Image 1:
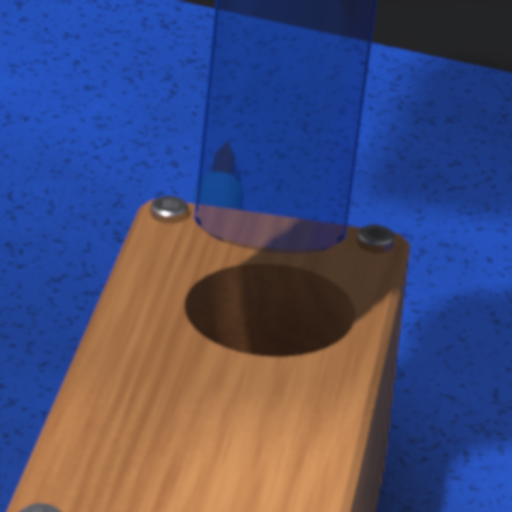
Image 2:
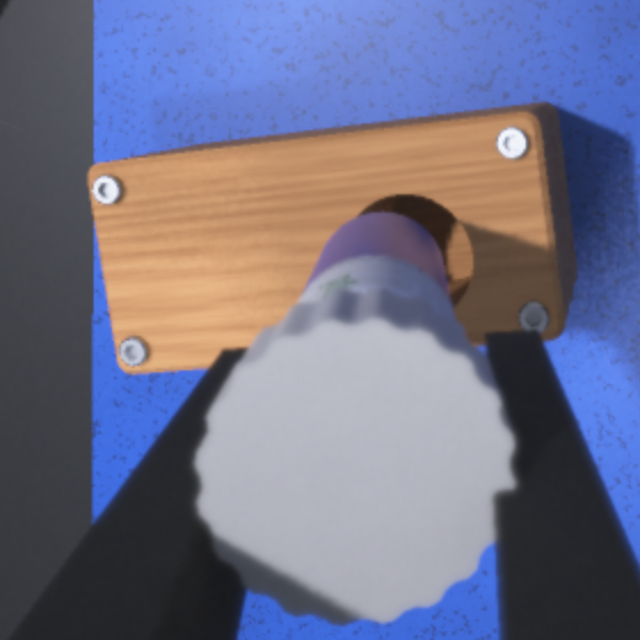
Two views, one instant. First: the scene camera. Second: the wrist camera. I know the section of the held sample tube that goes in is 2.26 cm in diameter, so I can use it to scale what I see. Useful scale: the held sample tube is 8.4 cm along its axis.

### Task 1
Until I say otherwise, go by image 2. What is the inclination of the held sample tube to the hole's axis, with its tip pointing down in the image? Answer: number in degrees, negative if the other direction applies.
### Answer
1
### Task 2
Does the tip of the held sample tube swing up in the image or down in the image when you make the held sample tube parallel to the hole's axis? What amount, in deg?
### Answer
up, 1°
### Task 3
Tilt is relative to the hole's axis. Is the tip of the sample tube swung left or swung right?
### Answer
It's swung left.
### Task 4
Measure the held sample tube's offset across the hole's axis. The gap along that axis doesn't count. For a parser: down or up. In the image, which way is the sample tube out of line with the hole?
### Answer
up
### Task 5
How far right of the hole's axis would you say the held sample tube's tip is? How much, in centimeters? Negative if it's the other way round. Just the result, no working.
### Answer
-0.13
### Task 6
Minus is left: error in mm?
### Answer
-1.3 mm
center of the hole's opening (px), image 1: (270, 308)
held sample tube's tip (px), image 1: (269, 231)
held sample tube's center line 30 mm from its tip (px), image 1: (293, 29)
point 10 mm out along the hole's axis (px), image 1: (274, 252)
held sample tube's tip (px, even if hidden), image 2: (381, 273)
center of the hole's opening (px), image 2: (407, 260)
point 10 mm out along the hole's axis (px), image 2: (394, 271)
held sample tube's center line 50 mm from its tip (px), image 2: (371, 357)
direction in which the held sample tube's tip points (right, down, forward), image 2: [-0.09, -0.08, 0.99]
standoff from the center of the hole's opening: 1.41 cm
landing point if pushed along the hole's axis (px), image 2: (400, 256)
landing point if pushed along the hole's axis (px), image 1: (263, 312)
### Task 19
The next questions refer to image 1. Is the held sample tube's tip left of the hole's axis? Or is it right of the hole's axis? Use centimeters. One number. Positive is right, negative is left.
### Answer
-0.09
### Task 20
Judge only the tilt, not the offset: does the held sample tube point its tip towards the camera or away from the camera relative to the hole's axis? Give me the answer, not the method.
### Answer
towards
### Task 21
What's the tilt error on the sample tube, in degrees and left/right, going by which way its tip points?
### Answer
3° left
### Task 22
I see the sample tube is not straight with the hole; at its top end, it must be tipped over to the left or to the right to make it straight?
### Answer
It must be tipped to the left.
